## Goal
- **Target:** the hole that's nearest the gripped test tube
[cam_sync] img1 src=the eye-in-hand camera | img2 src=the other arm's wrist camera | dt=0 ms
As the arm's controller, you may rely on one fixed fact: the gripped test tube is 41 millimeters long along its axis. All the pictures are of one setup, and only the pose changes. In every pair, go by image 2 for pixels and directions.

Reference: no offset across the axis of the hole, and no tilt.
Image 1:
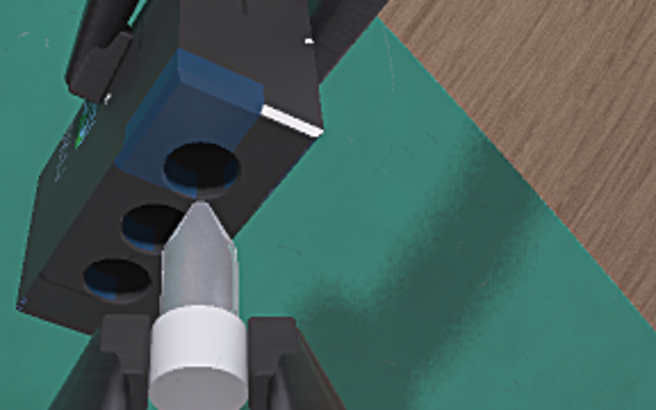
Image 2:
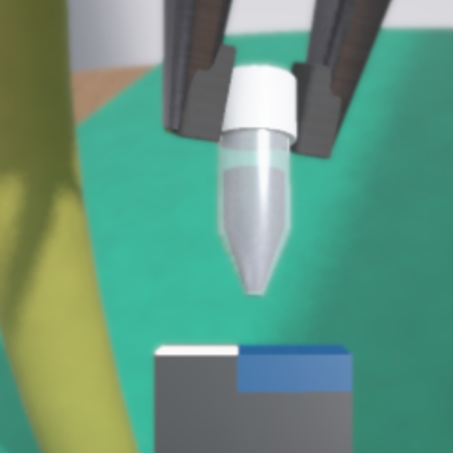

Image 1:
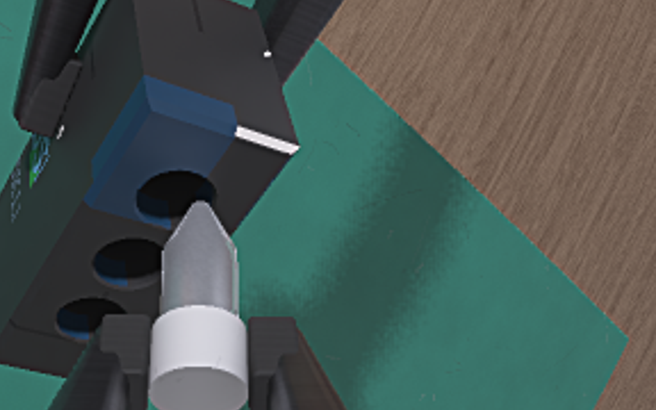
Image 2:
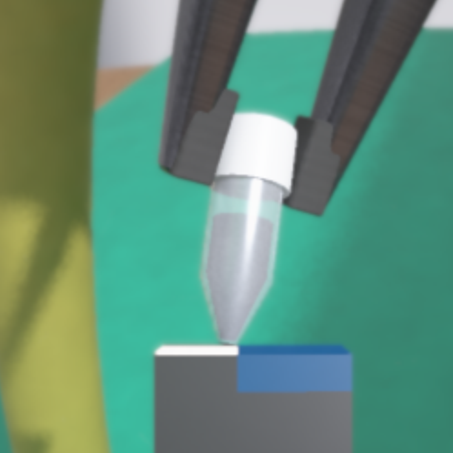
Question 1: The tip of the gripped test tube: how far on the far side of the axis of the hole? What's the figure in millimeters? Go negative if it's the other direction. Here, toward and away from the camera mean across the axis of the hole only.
-0.7
